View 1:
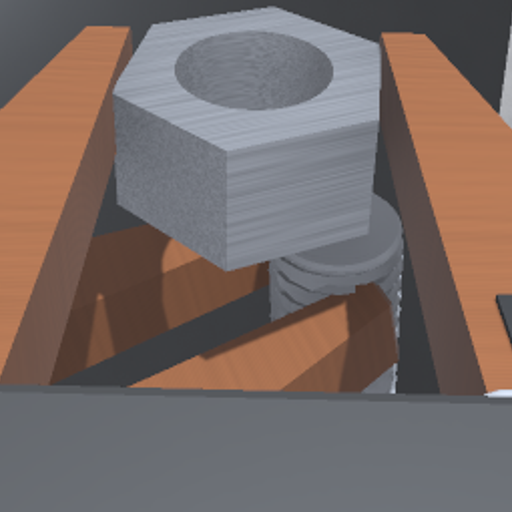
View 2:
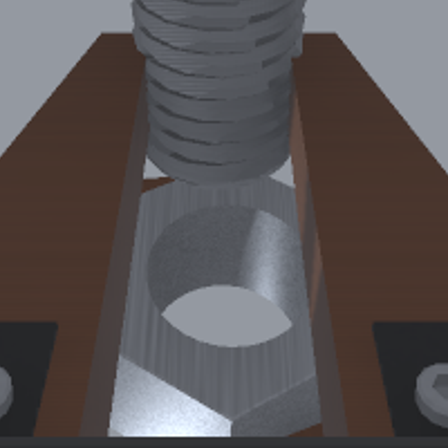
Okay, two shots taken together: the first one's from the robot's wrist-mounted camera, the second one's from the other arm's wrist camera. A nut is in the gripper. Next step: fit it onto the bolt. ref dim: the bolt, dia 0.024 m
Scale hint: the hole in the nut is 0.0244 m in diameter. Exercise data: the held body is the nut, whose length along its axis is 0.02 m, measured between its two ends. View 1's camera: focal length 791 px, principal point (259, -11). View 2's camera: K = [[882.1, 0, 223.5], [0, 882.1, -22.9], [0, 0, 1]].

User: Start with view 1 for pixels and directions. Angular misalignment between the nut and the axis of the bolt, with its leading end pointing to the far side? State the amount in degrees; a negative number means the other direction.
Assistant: 1
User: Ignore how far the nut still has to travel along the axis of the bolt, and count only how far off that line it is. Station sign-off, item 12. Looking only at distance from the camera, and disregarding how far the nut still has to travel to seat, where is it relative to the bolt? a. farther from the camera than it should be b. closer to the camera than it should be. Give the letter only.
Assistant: b
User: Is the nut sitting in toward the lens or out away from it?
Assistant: in
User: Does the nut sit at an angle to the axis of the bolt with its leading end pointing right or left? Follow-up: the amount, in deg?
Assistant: Left, 3°
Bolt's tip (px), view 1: (335, 221)
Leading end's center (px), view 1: (251, 175)
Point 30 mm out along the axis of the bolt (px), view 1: (336, 69)
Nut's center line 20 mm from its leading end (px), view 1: (254, 69)
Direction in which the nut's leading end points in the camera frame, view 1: [-0.02, 0.91, 0.41]
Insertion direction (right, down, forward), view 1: [0.03, 0.92, 0.38]
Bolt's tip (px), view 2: (218, 136)
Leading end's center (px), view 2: (230, 270)
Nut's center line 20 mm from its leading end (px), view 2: (224, 349)
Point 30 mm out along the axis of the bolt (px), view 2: (219, 268)
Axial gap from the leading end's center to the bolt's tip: 1.27 cm
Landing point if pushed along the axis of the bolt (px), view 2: (231, 208)
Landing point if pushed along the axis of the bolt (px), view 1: (254, 237)
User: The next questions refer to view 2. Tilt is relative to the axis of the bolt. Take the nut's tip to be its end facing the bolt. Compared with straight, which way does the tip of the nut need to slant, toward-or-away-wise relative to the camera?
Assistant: Away from the camera
